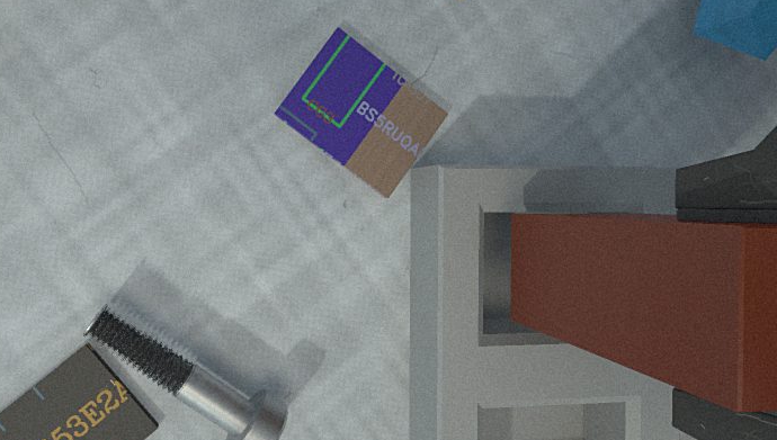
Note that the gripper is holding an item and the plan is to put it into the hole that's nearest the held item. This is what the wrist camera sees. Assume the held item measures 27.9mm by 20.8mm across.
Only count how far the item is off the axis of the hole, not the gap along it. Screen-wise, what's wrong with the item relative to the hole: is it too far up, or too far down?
It's too far up on the screen.
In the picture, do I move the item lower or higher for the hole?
Move it lower in the picture.
